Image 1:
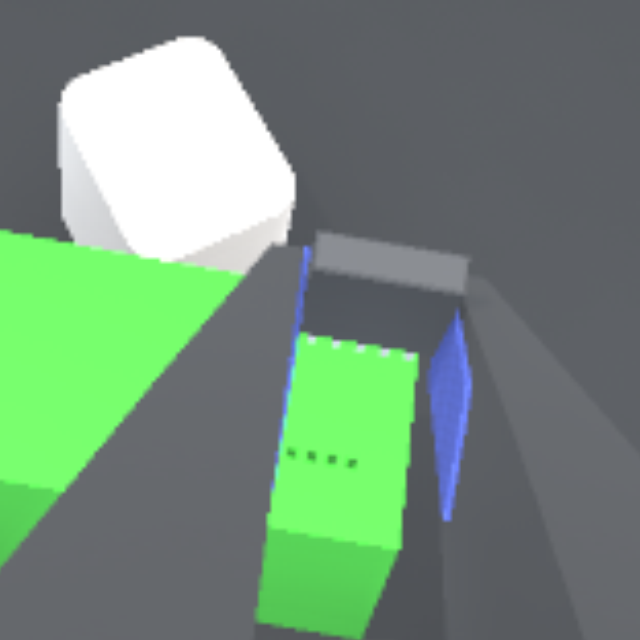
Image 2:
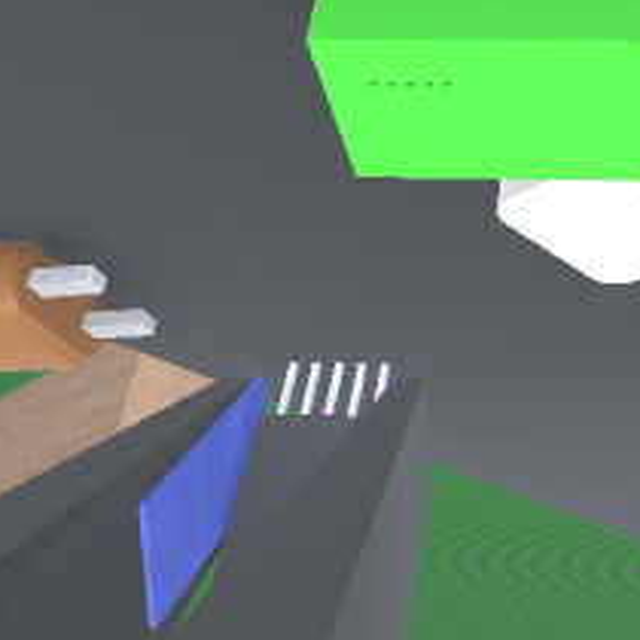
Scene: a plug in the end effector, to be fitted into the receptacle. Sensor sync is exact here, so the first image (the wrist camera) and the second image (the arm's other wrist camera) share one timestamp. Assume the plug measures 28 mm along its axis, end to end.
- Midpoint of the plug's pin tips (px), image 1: (359, 348)
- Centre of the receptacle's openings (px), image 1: (311, 456)
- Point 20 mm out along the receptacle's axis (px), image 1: (330, 387)
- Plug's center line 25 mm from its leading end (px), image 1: (387, 271)
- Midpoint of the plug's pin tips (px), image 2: (339, 365)
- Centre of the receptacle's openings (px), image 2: (410, 85)
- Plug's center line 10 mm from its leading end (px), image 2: (321, 444)
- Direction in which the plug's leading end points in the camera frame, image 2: [0.04, -0.72, 0.69]
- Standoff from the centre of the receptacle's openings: 44.5 mm
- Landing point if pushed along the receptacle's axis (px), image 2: (395, 53)
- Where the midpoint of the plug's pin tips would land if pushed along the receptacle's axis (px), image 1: (311, 511)
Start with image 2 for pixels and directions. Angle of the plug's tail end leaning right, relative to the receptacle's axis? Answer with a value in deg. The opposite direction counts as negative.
-2.3
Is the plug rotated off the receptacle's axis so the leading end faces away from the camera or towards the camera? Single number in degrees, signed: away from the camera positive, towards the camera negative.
10.1
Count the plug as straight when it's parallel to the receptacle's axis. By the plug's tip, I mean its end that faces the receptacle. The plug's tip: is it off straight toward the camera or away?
Away, by 10.1°.
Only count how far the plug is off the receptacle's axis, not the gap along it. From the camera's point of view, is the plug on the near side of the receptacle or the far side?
The near side.
